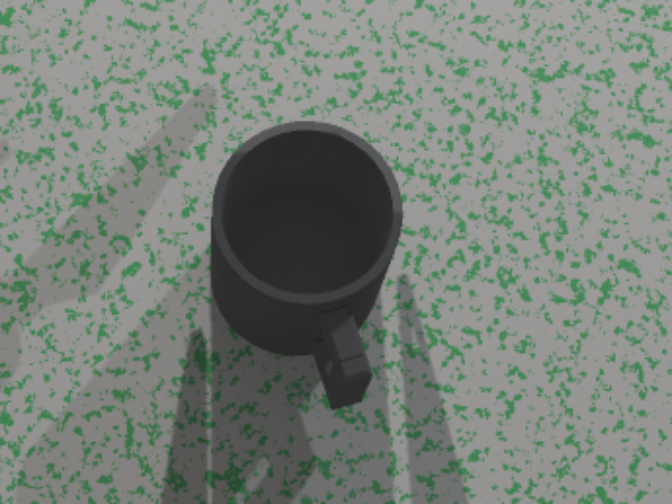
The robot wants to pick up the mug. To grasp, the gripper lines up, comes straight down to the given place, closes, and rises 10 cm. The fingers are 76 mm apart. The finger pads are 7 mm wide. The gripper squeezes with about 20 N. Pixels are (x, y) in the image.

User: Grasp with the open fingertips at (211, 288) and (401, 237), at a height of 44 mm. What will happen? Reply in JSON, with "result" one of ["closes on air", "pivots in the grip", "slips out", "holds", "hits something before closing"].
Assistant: {"result": "holds"}
